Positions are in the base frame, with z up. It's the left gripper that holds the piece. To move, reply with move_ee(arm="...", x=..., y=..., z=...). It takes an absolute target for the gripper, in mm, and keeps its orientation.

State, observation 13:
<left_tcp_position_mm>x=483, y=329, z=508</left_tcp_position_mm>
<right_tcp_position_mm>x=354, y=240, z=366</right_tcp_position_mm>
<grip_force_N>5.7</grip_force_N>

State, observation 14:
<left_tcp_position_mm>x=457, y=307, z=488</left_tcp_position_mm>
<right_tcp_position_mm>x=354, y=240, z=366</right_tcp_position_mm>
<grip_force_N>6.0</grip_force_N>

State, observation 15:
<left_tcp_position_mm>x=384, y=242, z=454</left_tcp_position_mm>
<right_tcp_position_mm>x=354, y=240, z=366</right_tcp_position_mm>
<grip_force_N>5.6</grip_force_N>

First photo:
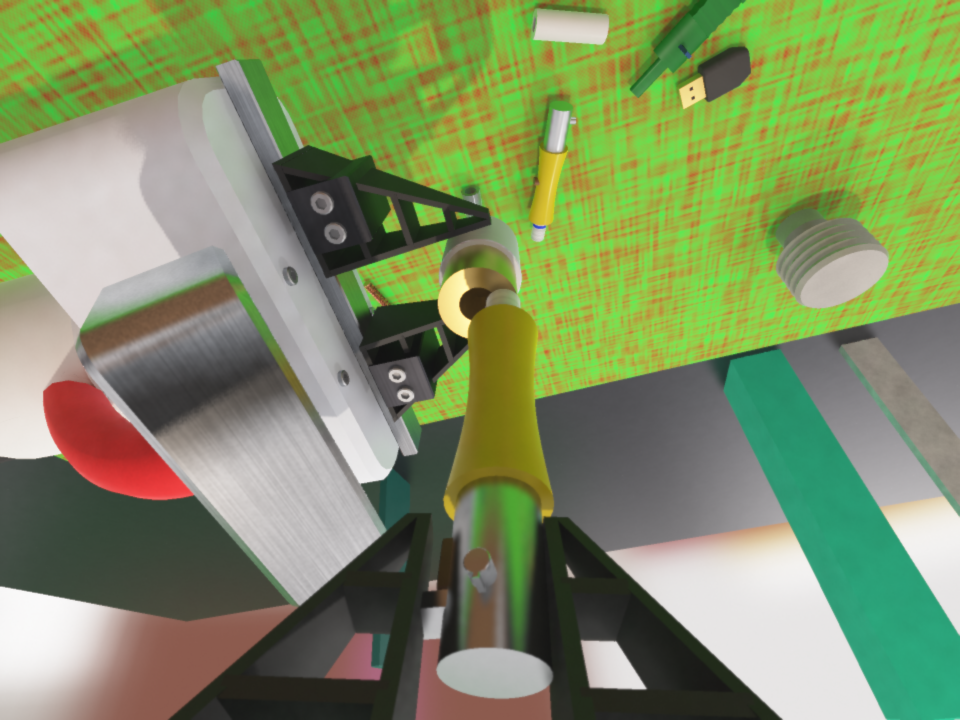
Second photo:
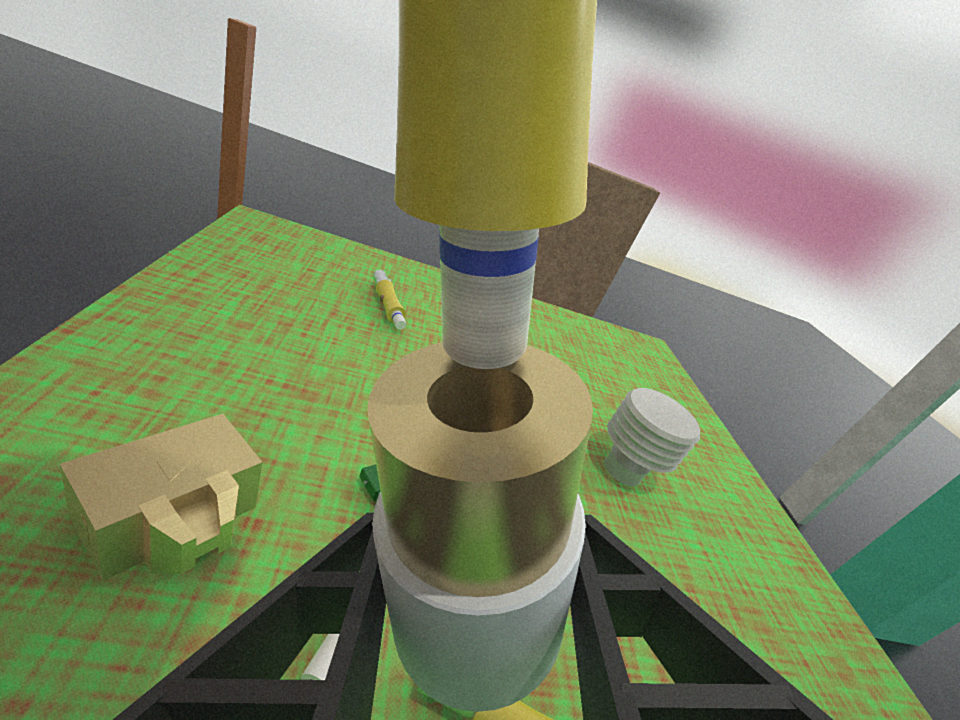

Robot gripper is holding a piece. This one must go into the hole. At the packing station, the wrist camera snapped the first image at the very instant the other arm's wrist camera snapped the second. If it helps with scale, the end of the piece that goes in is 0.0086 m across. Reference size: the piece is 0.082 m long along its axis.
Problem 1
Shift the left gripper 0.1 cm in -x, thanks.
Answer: move_ee(arm="left", x=383, y=242, z=454)
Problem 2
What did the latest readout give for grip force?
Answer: 5.6 N
